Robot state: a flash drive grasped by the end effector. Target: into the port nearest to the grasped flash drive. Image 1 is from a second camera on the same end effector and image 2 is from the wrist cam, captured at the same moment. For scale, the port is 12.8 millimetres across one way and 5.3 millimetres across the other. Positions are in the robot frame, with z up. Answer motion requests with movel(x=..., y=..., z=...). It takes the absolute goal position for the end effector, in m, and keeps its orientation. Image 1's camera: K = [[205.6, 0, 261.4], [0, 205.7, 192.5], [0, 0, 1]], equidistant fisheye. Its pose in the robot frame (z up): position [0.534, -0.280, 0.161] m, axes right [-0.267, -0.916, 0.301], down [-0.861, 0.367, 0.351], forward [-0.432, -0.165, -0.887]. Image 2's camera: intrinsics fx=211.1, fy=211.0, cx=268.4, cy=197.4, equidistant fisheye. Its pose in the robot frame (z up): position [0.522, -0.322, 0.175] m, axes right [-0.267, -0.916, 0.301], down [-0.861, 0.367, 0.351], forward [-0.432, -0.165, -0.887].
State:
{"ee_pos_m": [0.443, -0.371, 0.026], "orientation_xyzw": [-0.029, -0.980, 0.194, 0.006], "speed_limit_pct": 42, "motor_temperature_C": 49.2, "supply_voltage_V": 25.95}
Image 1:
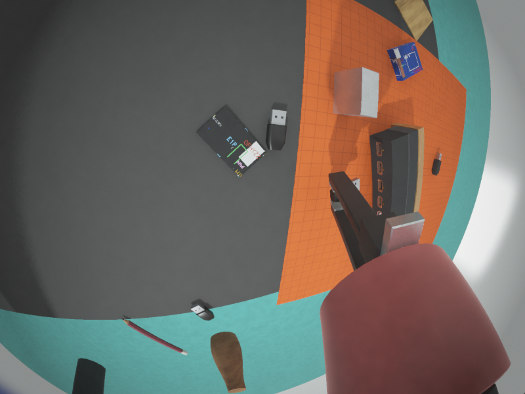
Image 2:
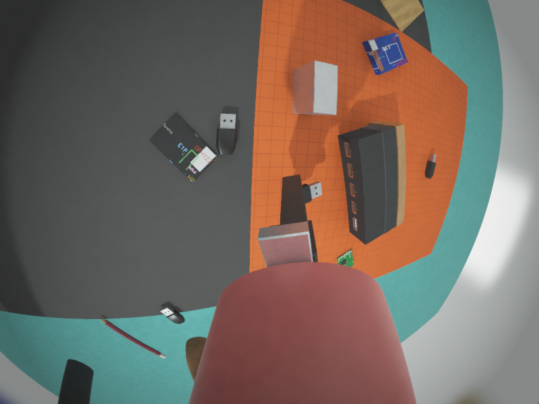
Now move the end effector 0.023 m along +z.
movel(x=0.443, y=-0.371, z=0.049)
